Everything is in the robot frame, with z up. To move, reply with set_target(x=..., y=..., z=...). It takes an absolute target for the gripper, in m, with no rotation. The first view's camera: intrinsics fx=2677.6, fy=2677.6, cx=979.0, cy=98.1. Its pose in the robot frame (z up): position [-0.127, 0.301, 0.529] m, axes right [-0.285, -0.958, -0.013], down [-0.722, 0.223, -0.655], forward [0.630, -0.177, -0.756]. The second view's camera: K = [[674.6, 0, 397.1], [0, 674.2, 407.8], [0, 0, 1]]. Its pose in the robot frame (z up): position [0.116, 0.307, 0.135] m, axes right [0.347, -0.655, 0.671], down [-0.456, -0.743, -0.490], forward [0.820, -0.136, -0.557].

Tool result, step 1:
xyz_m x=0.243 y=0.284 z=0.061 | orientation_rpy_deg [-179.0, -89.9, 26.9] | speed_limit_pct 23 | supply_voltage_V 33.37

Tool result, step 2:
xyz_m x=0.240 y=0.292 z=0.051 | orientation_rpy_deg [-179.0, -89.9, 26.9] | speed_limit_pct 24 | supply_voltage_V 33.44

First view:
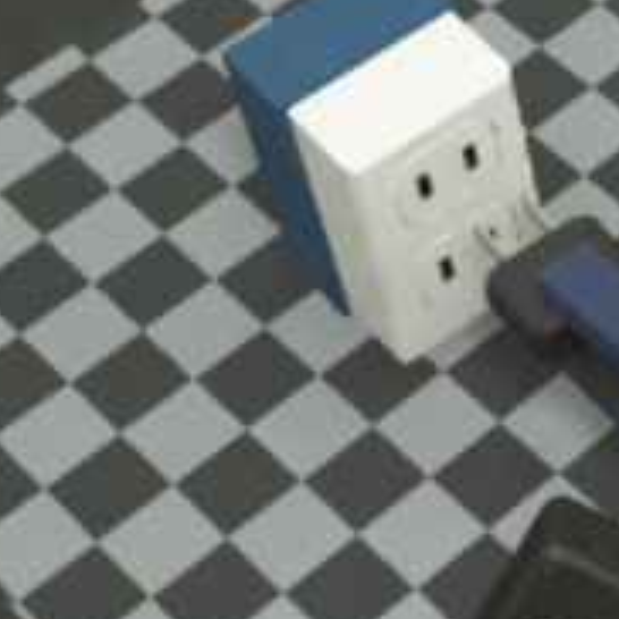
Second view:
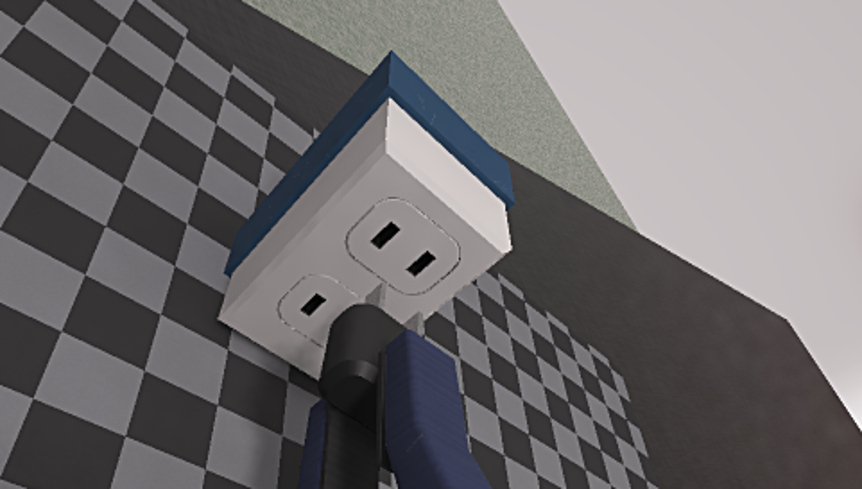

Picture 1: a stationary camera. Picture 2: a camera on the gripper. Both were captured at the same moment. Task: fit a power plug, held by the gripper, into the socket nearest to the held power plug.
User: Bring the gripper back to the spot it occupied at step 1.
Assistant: set_target(x=0.243, y=0.284, z=0.061)
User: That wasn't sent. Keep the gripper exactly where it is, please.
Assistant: set_target(x=0.240, y=0.292, z=0.051)
